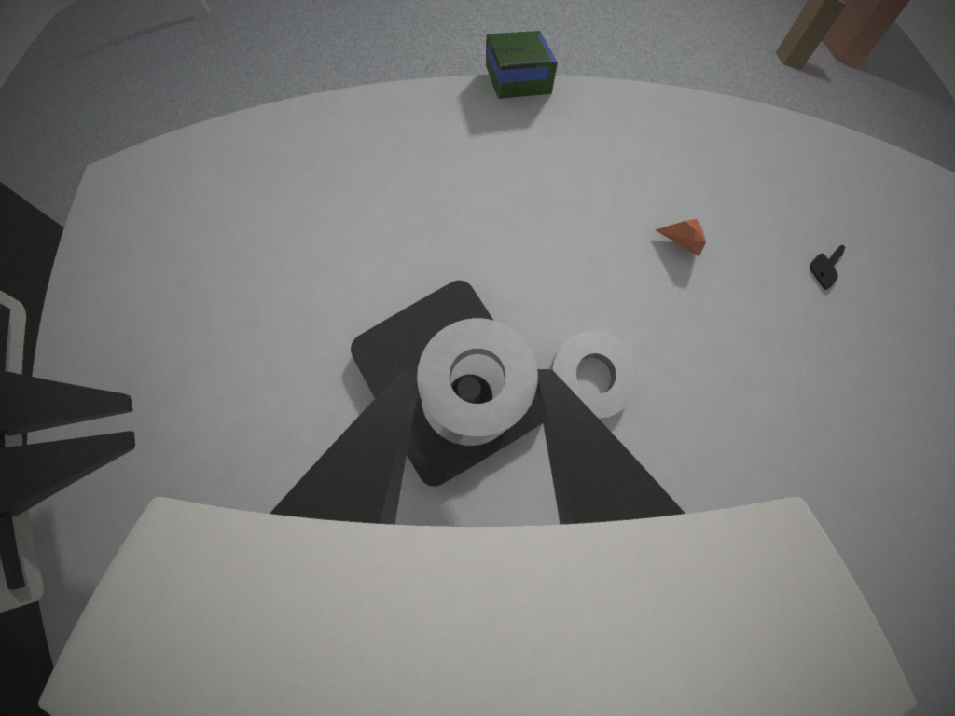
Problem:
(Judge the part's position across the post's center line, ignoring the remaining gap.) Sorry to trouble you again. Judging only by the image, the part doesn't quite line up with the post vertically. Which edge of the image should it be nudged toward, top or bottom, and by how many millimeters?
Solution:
Bottom, 1.9 mm
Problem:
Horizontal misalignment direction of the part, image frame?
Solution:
right
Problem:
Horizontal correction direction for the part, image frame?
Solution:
left
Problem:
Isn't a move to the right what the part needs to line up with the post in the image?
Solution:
No
